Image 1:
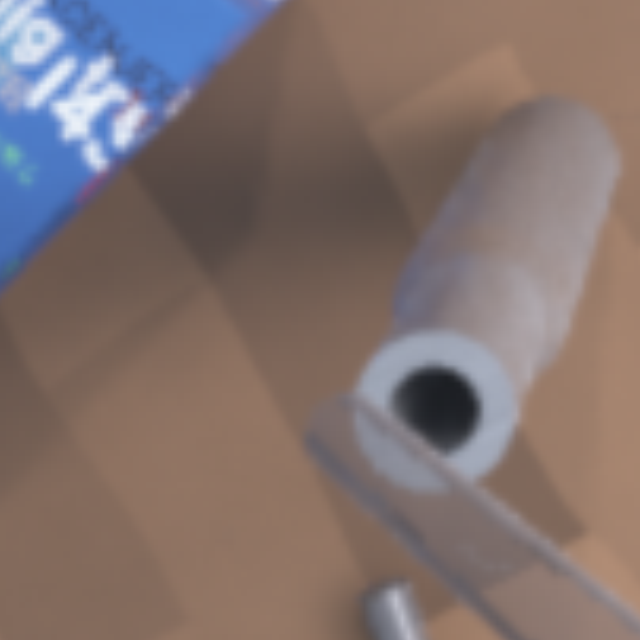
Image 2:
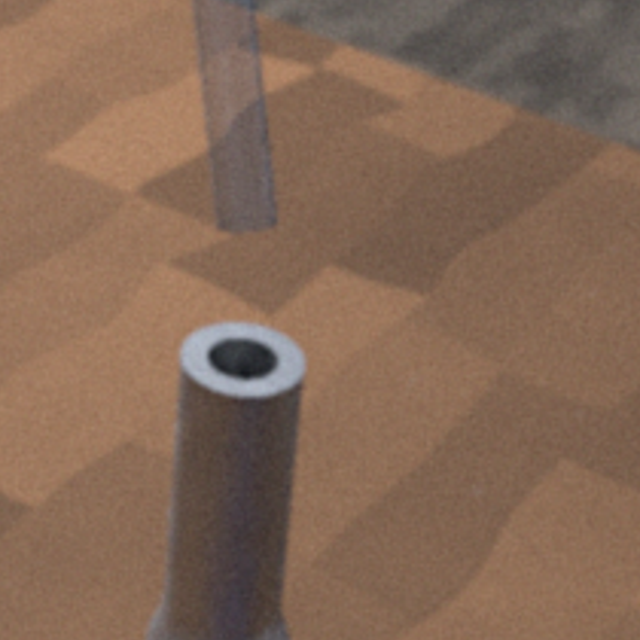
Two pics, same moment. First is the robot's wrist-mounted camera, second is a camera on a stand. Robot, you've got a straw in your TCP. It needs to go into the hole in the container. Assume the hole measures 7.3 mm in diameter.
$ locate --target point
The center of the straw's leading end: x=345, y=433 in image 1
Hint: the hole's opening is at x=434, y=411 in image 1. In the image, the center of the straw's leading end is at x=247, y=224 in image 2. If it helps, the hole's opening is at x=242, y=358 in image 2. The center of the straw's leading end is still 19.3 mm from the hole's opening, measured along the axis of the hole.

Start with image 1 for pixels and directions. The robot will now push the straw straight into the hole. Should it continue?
Not yet. Tilt the straw's rear end 22° to the left, pivoting on its tip. Move the straw 0.0042 m to the right and 0.0031 m toward the bottom of the picture. Then push it straight in.
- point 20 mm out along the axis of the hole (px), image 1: x=403, y=477
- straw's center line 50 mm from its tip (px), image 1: x=557, y=617
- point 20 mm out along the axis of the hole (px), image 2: x=256, y=190
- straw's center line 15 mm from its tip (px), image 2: x=230, y=71
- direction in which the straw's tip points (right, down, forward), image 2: [0.12, 0.99, 0.10]
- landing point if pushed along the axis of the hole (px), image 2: x=233, y=388
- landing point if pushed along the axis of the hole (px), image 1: x=379, y=372
